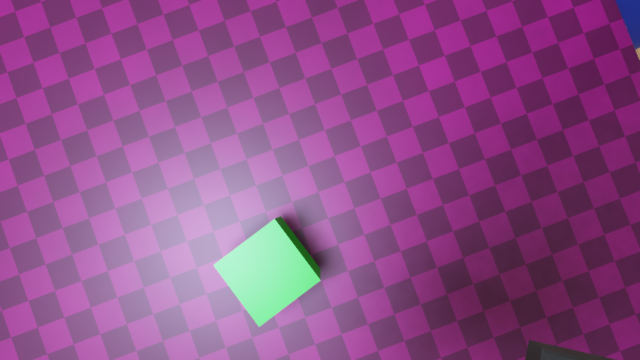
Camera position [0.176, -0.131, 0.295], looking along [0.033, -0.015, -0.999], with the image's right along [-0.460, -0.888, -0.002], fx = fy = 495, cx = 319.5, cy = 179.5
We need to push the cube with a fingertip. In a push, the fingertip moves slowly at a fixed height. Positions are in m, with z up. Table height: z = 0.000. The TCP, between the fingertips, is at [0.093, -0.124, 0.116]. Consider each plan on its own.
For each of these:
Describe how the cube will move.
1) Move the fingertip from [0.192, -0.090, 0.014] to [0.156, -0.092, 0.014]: It slides, and turns clockwise by about 30° (seen from above).
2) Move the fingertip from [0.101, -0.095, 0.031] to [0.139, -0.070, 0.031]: It slides, and turns clockwise by about 35° (seen from above).
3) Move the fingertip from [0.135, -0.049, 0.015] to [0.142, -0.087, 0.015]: It slides, and turns counterclockwise by about 45° (seen from above).
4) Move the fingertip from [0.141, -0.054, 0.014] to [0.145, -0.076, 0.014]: It slides, and turns counterclockwise by about 25° (seen from above).
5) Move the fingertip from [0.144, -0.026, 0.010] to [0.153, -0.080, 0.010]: It slides along with almost no turn.
